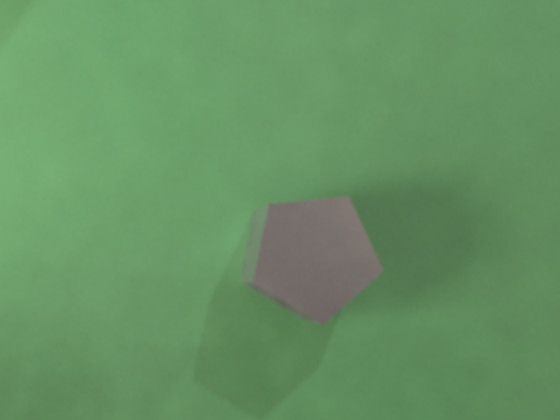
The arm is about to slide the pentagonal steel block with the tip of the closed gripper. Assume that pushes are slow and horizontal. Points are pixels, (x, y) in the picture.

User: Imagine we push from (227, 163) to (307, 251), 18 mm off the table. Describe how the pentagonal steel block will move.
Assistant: It slides along with almost no turn.
